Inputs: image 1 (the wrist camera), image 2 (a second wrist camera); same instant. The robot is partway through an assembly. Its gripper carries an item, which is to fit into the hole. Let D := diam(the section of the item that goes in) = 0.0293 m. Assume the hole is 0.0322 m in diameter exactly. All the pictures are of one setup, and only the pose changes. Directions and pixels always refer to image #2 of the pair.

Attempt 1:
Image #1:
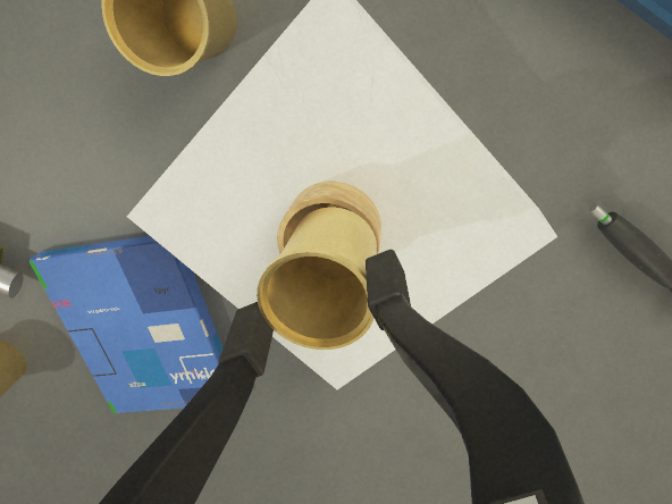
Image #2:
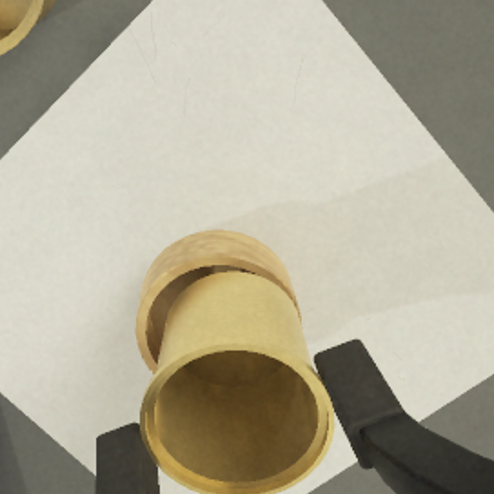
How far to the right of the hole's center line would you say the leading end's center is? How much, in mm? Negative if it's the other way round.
3.1
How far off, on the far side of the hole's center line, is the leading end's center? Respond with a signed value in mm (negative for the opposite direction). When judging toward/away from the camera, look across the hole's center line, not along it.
-0.8
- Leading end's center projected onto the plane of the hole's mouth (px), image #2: (231, 328)
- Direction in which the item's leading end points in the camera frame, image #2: [0.11, -0.48, 0.87]

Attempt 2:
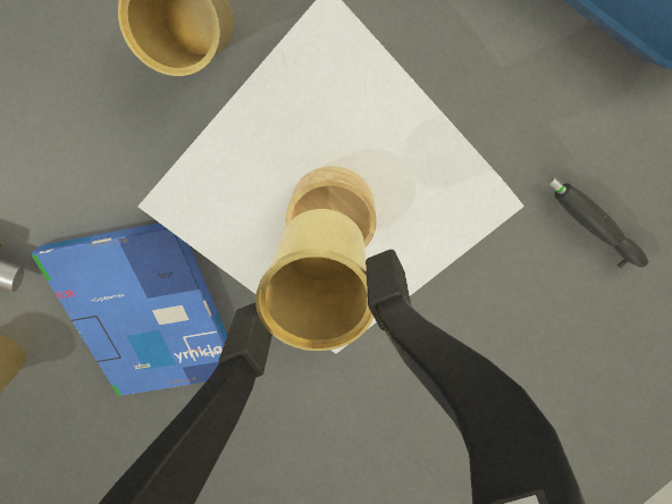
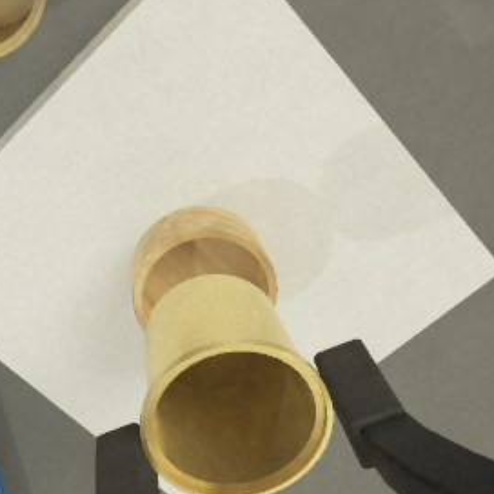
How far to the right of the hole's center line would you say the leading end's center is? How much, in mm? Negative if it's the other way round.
-0.7
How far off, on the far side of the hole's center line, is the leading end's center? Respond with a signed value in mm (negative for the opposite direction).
-3.8
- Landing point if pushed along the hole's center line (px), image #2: (198, 284)
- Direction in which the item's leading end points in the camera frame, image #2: [-0.02, -0.47, 0.88]

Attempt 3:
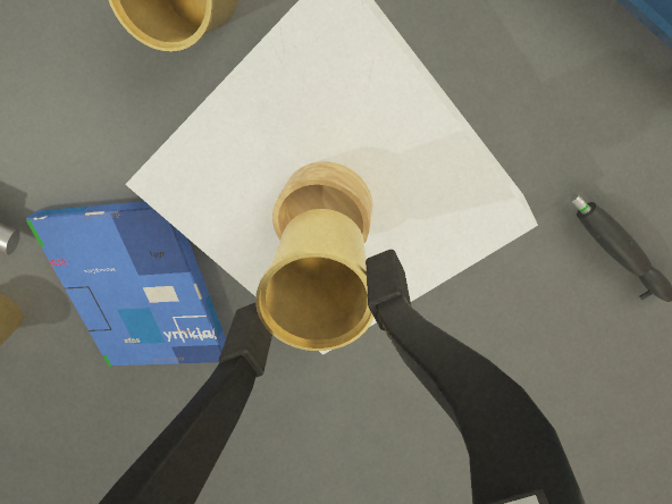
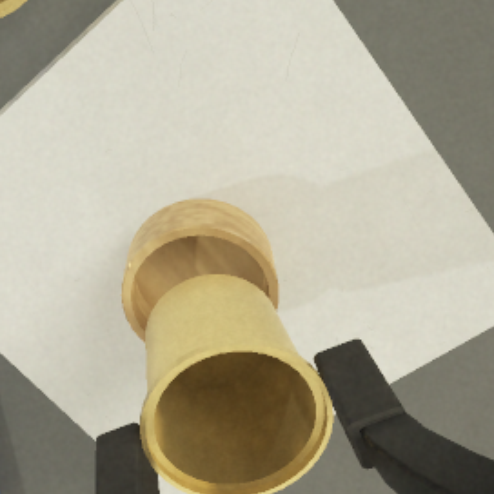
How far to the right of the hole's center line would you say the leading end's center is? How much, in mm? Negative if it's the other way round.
2.7
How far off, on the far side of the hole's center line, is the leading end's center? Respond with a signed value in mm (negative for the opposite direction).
2.0
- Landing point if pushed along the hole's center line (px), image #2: (211, 305)
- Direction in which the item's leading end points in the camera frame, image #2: [-0.02, -0.47, 0.88]

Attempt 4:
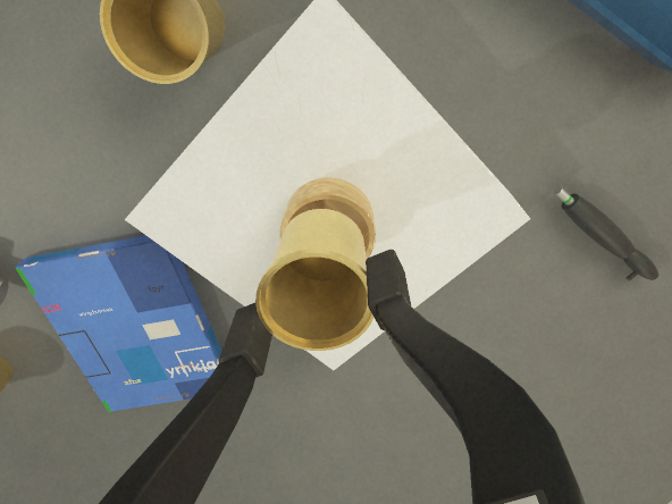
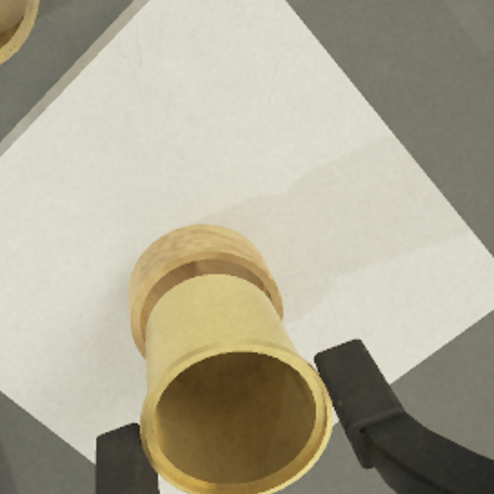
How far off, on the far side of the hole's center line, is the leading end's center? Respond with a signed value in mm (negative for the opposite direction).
-4.5
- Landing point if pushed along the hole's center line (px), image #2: (204, 304)
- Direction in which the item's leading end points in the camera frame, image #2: [-0.02, -0.47, 0.88]

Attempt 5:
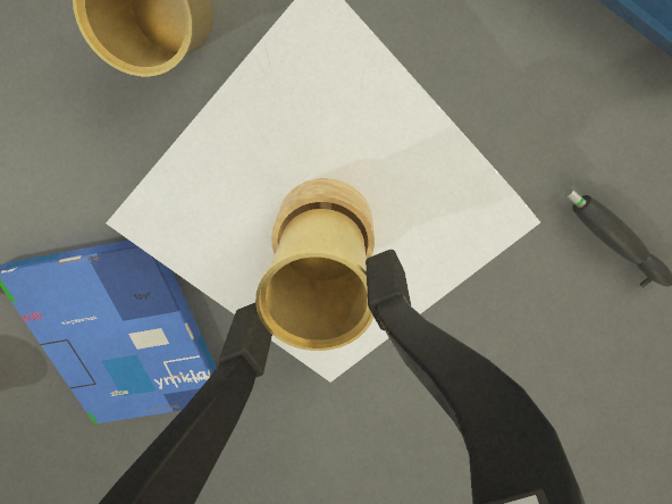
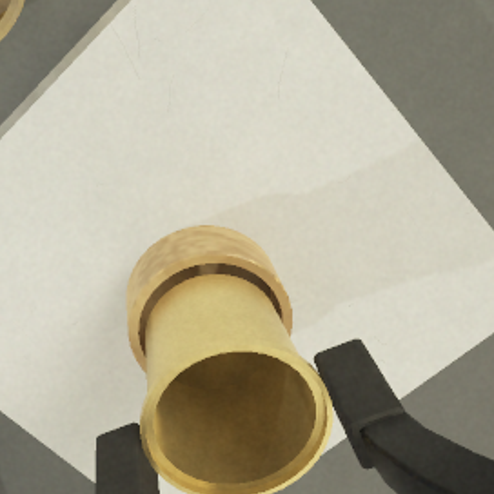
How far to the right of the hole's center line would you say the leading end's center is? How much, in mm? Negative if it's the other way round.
0.0
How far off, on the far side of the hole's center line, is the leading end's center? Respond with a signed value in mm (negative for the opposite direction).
0.0
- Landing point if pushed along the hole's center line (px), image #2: (210, 329)
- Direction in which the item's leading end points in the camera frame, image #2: [-0.02, -0.47, 0.88]

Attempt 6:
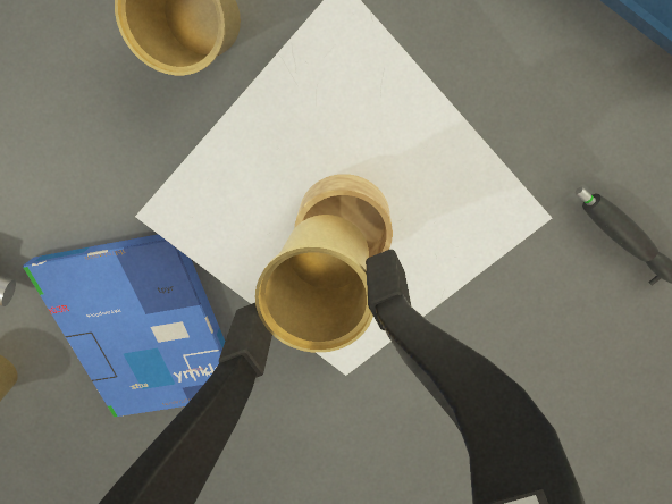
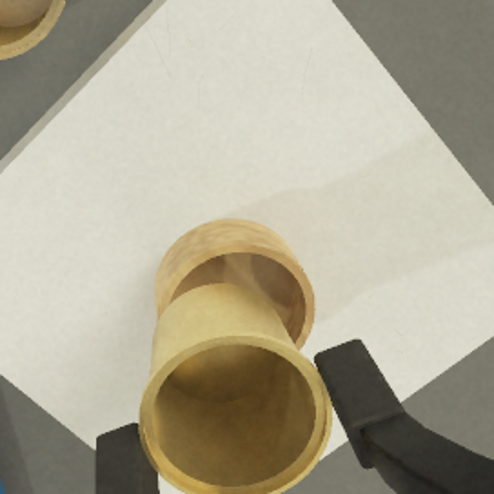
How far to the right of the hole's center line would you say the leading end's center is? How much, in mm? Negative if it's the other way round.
-5.8
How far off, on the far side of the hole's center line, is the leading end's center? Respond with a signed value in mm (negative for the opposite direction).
0.3
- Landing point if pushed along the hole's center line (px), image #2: (212, 324)
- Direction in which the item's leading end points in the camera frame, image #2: [0.04, -0.37, 0.93]
